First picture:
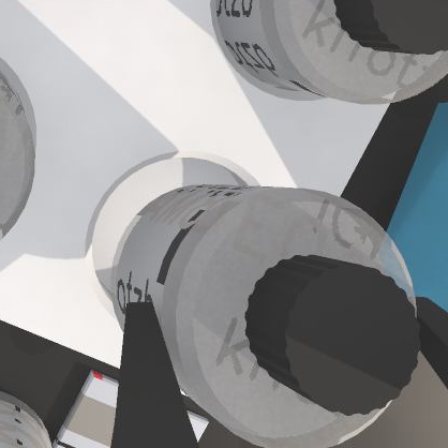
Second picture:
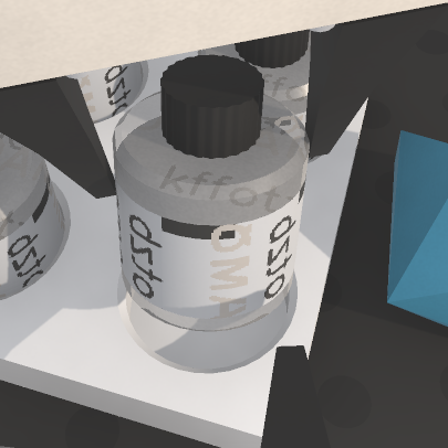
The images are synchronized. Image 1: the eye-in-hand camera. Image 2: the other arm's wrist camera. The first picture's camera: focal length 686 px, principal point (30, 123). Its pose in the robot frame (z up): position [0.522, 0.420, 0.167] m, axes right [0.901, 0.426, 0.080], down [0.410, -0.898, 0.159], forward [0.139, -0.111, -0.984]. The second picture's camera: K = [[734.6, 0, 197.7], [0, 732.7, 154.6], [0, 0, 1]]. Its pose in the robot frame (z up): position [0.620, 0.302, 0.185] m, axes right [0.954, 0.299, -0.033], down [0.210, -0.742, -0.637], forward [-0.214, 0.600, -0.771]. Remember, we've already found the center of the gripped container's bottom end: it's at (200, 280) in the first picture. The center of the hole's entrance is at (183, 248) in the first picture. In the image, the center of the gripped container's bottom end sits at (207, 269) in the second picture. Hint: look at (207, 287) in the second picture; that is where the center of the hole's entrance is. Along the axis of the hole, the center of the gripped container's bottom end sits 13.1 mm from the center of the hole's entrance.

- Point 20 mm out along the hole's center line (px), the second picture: (205, 245)
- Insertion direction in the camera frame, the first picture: [-0.08, -0.16, 0.98]
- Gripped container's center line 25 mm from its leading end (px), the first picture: (255, 301)
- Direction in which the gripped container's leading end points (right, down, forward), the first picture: [-0.15, 0.07, 0.99]
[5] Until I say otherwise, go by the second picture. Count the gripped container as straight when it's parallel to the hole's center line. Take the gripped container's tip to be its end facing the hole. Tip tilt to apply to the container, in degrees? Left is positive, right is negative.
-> -3°
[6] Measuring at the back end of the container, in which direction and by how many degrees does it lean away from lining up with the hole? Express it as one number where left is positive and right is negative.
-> -3°
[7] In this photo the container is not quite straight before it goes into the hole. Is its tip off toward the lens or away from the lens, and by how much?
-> Toward the lens, 14°
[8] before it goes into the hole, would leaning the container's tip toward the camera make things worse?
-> yes
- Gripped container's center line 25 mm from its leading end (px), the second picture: (209, 190)
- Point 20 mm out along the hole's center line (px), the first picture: (212, 280)
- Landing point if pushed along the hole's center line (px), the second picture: (208, 296)
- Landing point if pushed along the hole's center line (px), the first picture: (182, 258)
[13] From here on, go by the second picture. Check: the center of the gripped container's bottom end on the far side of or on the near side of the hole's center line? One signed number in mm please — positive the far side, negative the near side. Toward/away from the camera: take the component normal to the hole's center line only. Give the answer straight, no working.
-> -2.6
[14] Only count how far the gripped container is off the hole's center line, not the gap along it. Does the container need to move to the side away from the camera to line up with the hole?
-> Yes
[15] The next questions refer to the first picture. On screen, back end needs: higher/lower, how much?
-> Lower, 13°
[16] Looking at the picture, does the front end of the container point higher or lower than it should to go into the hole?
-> lower
